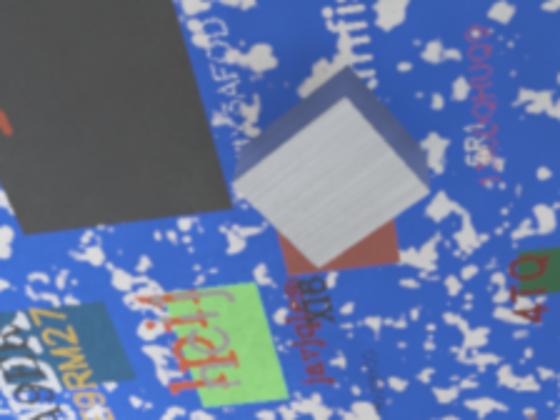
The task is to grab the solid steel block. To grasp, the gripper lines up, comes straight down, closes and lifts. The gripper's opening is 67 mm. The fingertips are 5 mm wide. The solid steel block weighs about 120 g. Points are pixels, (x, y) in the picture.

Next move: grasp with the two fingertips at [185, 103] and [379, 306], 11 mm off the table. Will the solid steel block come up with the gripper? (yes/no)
yes
